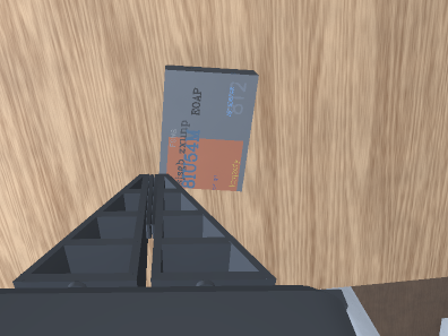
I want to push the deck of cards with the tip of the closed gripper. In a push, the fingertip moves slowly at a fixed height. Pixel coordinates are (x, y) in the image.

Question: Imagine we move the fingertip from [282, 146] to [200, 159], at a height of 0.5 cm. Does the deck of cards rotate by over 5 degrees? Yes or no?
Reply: Yes
